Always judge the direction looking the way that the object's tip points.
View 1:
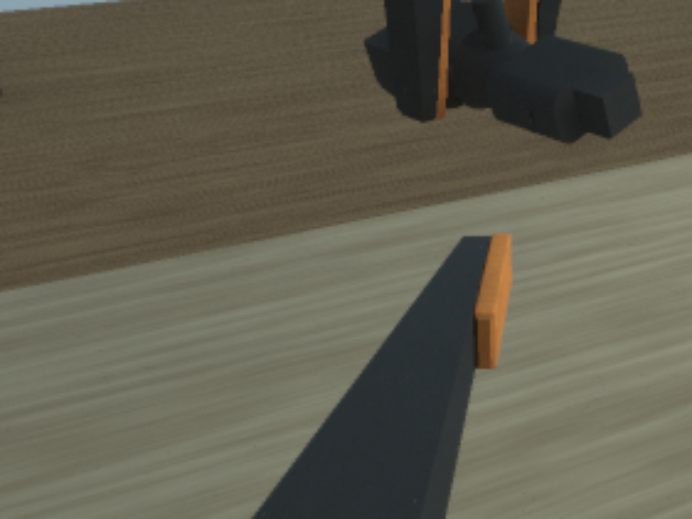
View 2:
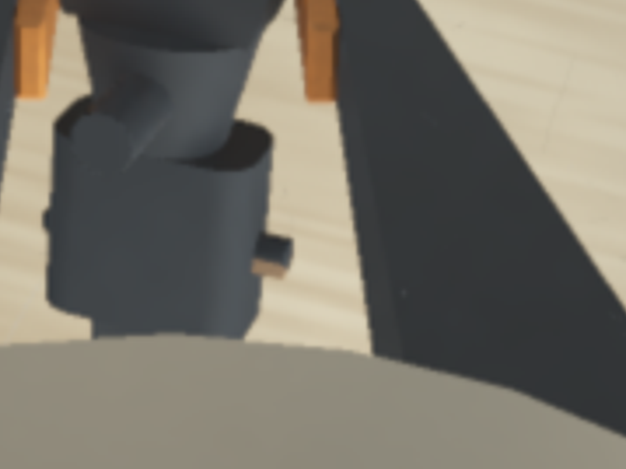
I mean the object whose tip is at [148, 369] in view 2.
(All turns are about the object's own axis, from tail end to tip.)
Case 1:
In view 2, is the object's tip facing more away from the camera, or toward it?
Away
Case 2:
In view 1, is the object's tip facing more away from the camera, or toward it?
Toward
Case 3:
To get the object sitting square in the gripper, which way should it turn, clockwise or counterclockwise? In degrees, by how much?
19° counterclockwise
